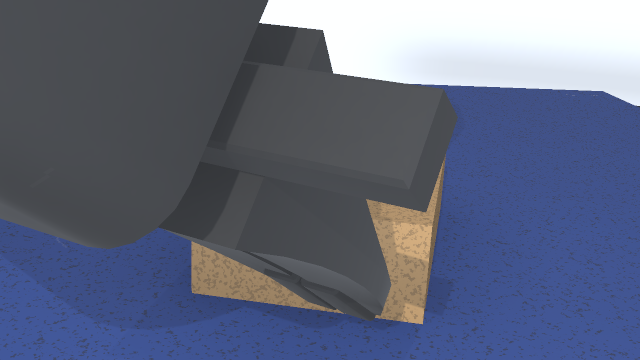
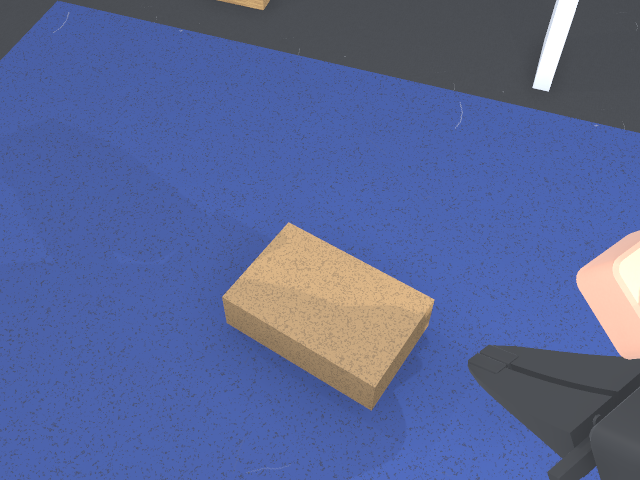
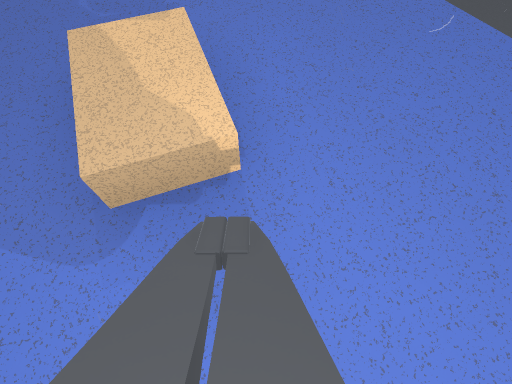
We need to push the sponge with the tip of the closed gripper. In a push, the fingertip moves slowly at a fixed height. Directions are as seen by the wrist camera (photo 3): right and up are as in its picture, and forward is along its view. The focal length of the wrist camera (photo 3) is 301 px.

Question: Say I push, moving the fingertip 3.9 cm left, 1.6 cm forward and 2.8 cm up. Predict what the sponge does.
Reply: It slides, and turns clockwise by about 10° (seen from above).

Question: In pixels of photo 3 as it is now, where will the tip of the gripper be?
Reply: (136, 151)

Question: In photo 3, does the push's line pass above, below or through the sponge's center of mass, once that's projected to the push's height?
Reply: Below it

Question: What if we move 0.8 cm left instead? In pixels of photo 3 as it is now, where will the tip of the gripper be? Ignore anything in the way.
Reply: (206, 224)

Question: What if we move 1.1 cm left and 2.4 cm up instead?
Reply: (197, 156)
